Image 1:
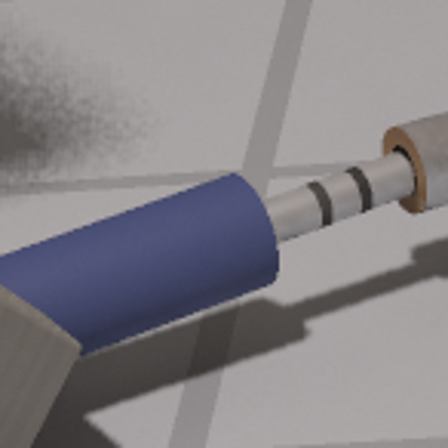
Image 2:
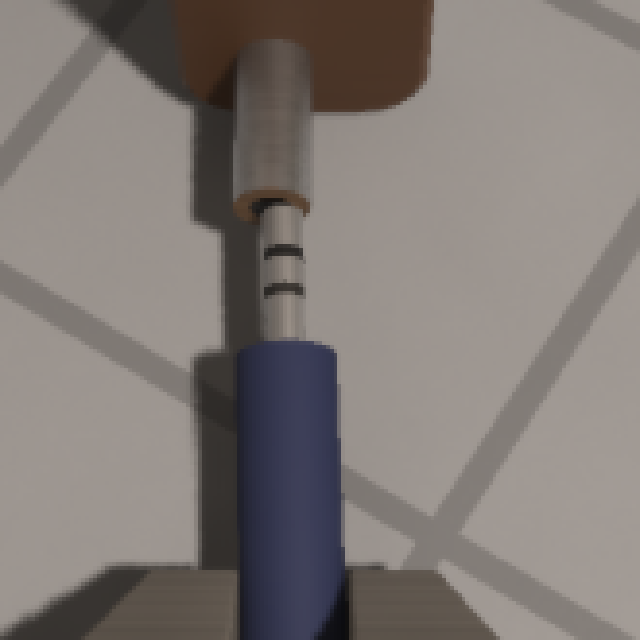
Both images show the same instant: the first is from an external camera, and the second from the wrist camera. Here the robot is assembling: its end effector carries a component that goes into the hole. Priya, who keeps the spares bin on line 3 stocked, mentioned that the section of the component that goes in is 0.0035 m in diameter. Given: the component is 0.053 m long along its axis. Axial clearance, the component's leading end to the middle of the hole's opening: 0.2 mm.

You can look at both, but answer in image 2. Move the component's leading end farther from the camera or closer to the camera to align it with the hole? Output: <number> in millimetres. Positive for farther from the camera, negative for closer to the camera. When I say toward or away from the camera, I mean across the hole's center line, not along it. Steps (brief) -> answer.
Image 2: leading end at x=281, y=208, hole at x=271, y=207
Image 1: leading end at x=407, y=171, hole at x=404, y=170
Let g be the gap along the axis, d the offset away from image 2's camera, and s the offset to the right in image 2
s ≈ 0.9 mm
In image 2 it looks 0.1 mm out along the axis: 0.89 g + 0.46 d = 0.1
In image 1 it looks 0.2 mm across the axis (down is positive): 0.9 d + 0.44 s = 0.2
Solving: g = 0.2 mm, d = -0.2 mm
Final answer: 0.2
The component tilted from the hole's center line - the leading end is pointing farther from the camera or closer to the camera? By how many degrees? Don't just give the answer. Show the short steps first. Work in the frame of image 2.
Leading end at x=281, y=208
30 mm back along its center line: x=290, y=539
If it were straight, that would be at x=278, y=534
The difference has a component of 5.1 px farther from the camera
At about 3.53 px/mm, that's 5.1 / 3.53 = 1.4 mm
Its back end leans asin(1.4 / 30) = 3° that way, so its leading end points closer to the camera
Final answer: Closer, 3°
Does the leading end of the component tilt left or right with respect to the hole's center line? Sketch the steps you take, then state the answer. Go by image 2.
Leading end at x=281, y=208
30 mm back along its center line: x=290, y=539
If it were straight, that would be at x=278, y=534
The difference has a component of 12.9 px right
At about 12.08 px/mm, that's 12.9 / 12.08 = 1.1 mm
Its back end leans asin(1.1 / 30) = 2° that way, so its leading end points left
Final answer: Left
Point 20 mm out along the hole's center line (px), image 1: x=171, y=238
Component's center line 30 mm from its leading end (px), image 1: x=58, y=299
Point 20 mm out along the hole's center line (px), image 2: x=268, y=419
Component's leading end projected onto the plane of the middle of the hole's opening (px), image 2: x=281, y=206
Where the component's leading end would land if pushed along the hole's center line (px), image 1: x=409, y=171
